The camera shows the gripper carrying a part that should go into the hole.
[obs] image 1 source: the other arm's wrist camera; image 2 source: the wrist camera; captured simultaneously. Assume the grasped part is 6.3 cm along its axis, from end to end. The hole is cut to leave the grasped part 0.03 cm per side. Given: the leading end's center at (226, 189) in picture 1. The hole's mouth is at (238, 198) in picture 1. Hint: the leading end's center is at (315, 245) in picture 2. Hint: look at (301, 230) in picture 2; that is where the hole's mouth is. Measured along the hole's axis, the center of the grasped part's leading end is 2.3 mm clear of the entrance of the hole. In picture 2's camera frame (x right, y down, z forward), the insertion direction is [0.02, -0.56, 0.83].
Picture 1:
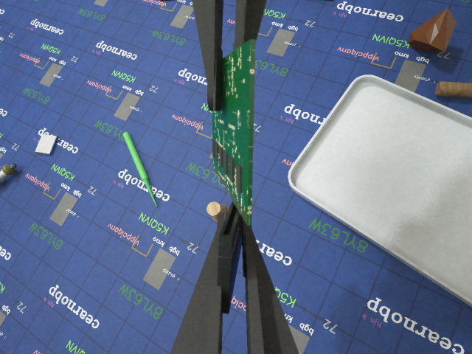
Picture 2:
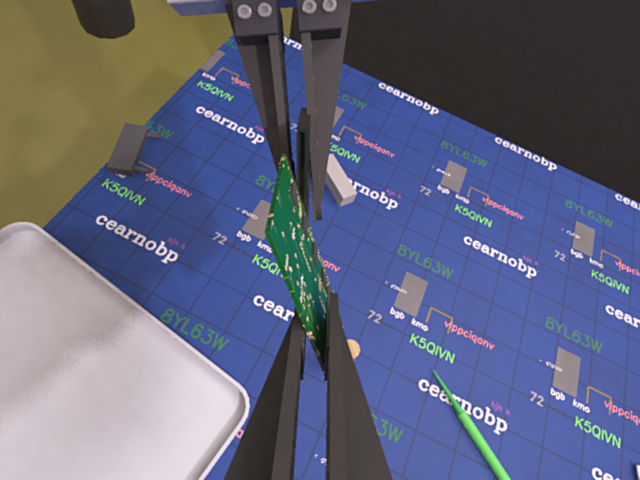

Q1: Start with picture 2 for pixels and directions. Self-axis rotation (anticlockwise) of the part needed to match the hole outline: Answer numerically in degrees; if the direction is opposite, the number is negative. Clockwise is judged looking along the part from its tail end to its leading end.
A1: -18
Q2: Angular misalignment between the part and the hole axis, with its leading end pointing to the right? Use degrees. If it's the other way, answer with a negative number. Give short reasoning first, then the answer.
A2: Leading end at (315, 245)
50 mm back along its center line: (315, 320)
If it were straight, that would be at (310, 326)
The difference has a component of 4.1 px to the right
At about 2.86 px/mm, that's 4.1 / 2.86 = 1.4 mm
Its tail end leans asin(1.4 / 50) = 2° that way, so its leading end points to the left
So: -2
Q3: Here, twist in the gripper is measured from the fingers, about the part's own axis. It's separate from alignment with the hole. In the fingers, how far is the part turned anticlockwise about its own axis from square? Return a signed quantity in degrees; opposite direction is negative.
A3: 18
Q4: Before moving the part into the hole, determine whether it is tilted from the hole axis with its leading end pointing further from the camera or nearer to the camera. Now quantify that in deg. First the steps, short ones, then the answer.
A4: Leading end at (315, 245)
50 mm back along its center line: (315, 320)
If it were straight, that would be at (310, 326)
The difference has a component of 5.9 px nearer to the camera
At about 2.03 px/mm, that's 5.9 / 2.03 = 2.9 mm
Its tail end leans asin(2.9 / 50) = 3° that way, so its leading end points further from the camera
So: Further, 3°
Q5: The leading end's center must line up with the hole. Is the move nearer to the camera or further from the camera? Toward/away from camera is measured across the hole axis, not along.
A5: Nearer
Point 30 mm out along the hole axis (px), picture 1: (241, 136)
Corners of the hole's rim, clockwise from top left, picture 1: (242, 178), (246, 179), (229, 233), (223, 232)
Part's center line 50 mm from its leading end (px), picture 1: (226, 87)
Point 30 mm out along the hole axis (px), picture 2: (296, 271)
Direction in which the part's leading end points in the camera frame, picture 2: [-0.01, -0.51, 0.86]
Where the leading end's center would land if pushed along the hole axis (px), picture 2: (315, 242)
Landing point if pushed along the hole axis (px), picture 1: (226, 193)
